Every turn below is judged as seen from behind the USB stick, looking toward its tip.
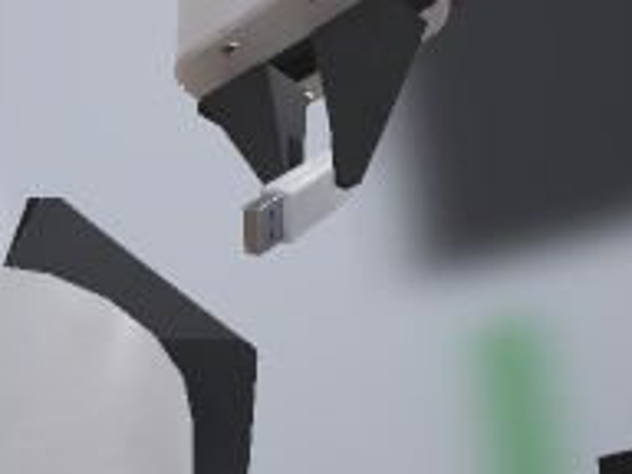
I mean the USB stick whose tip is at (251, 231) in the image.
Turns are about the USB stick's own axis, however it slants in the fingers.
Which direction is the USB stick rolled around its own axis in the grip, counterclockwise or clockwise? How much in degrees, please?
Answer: counterclockwise, 28°
